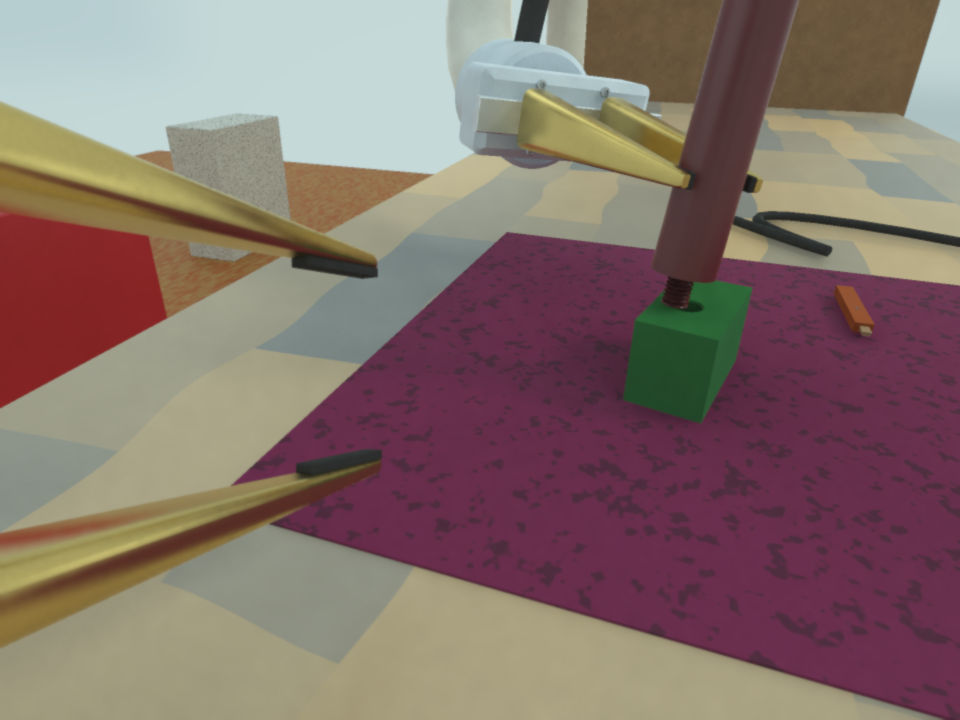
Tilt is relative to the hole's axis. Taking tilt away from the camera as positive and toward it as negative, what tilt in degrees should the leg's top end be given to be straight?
-6°
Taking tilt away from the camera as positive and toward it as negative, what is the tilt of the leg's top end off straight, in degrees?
+6°
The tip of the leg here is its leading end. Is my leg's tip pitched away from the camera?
No.
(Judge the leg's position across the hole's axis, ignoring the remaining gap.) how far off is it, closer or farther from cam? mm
closer, 3.0 mm
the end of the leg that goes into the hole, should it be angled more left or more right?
right
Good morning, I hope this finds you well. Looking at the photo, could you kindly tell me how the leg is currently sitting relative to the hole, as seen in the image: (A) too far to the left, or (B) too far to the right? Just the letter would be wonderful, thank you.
A
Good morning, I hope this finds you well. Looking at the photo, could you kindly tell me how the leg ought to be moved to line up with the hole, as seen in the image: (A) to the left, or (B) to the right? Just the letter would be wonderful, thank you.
B
